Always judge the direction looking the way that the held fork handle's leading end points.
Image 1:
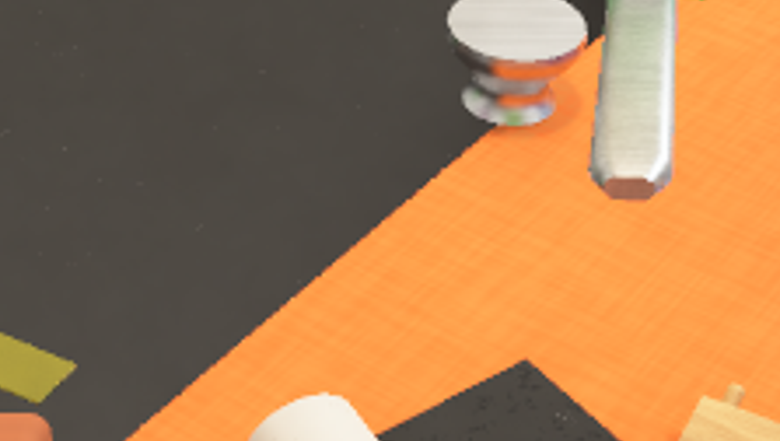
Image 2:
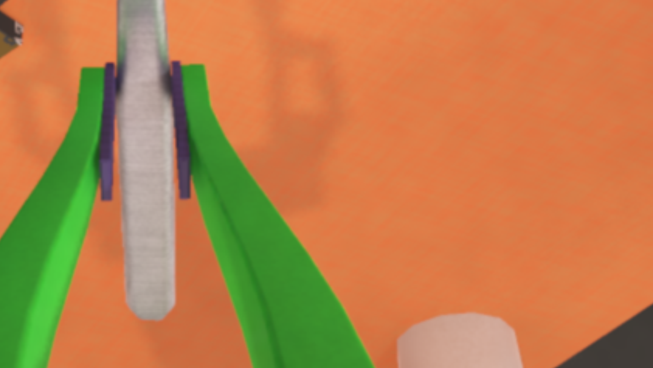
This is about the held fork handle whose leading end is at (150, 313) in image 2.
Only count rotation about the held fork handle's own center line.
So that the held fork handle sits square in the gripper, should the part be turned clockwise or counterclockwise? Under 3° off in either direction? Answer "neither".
Counterclockwise
